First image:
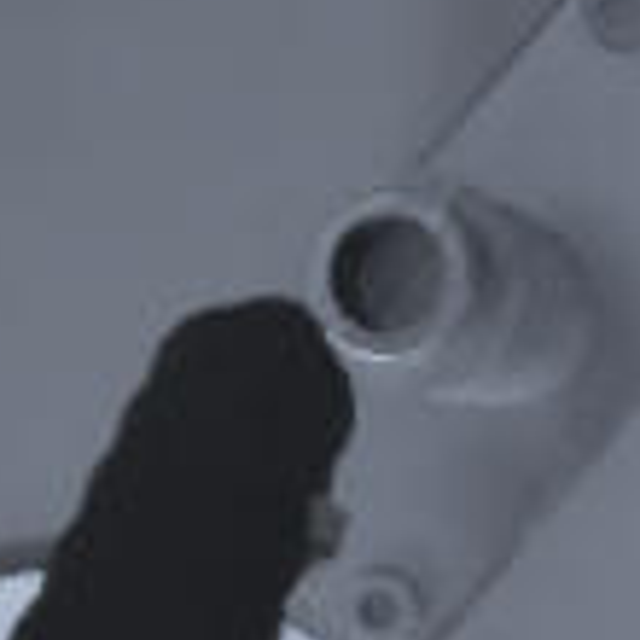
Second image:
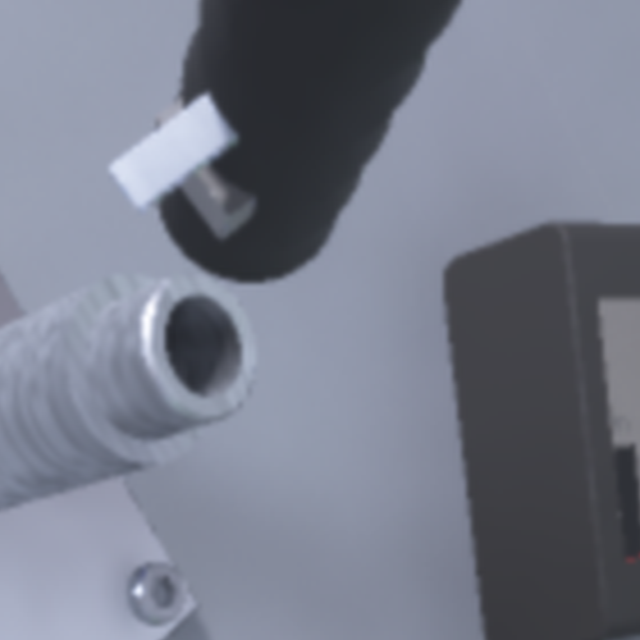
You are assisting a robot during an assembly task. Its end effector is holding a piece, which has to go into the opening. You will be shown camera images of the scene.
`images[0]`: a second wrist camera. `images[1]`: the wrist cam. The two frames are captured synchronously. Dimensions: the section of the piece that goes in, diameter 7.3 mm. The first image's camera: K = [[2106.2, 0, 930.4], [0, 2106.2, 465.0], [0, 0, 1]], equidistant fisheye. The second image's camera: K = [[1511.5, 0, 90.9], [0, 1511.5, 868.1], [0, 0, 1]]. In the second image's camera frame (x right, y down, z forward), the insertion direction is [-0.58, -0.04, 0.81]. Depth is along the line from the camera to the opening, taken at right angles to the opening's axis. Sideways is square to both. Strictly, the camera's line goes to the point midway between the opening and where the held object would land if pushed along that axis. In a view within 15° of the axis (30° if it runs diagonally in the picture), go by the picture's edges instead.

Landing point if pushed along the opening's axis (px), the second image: [163, 263]
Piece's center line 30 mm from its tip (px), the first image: [157, 617]
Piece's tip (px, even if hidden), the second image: [232, 230]
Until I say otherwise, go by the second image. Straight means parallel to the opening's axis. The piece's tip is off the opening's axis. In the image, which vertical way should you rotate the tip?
Up
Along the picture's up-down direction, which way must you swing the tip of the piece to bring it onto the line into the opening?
Upward
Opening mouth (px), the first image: [386, 272]
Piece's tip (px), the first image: [275, 343]
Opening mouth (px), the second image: [204, 346]
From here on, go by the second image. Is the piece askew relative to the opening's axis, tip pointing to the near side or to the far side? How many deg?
Far side, 28 degrees
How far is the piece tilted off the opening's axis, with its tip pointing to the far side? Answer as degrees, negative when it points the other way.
28
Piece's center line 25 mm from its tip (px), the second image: [299, 60]
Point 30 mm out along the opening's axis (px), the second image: [496, 235]
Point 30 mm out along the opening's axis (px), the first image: [240, 225]
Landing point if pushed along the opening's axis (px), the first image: [314, 349]
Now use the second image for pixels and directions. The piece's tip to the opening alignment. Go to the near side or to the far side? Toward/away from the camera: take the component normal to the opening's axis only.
Far side
